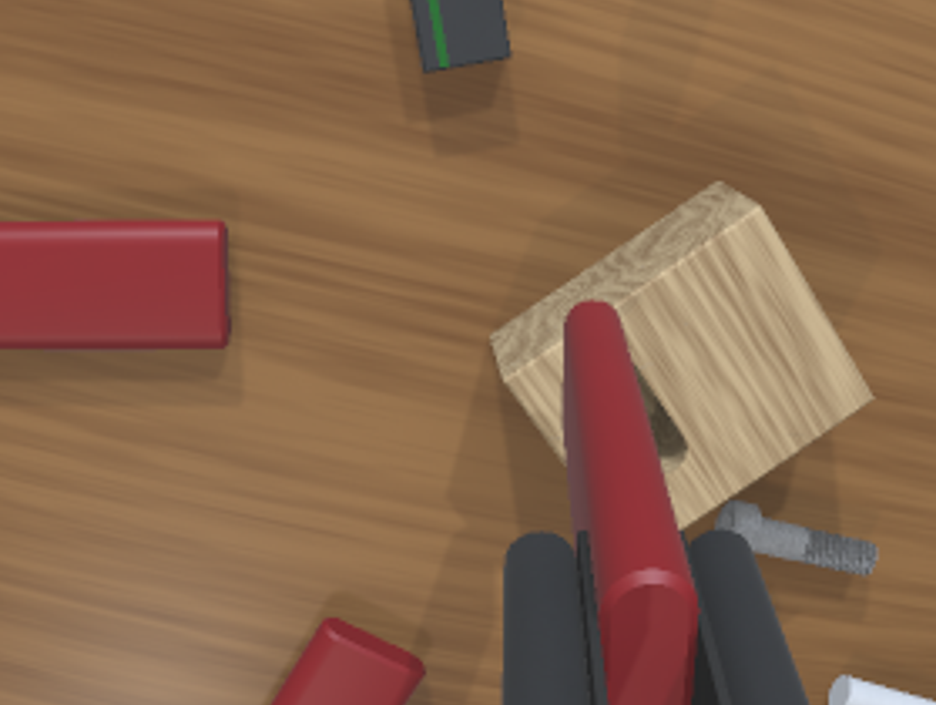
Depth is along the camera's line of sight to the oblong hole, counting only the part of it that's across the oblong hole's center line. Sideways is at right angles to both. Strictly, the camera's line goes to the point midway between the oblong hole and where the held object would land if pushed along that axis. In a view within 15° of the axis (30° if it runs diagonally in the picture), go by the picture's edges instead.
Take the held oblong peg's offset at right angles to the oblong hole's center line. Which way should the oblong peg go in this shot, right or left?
It should go right.
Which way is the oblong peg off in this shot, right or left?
It's off to the left.
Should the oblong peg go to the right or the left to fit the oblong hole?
It should go to the right.
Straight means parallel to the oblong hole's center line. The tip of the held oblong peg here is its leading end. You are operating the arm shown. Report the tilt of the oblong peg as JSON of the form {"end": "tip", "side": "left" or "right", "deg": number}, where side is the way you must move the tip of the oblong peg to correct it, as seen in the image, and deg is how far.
{"end": "tip", "side": "left", "deg": 6}
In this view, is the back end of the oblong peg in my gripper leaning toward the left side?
Yes
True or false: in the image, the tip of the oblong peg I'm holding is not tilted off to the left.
True
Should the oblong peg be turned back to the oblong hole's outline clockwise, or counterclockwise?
counterclockwise
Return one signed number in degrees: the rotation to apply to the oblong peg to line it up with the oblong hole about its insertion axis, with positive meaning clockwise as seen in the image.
-34
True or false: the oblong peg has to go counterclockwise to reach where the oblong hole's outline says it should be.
True.
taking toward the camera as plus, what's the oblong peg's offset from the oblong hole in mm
+19 mm
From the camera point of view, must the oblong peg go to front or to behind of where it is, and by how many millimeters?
To behind, 19 mm
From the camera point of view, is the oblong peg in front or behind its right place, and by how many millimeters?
In front, 19 mm
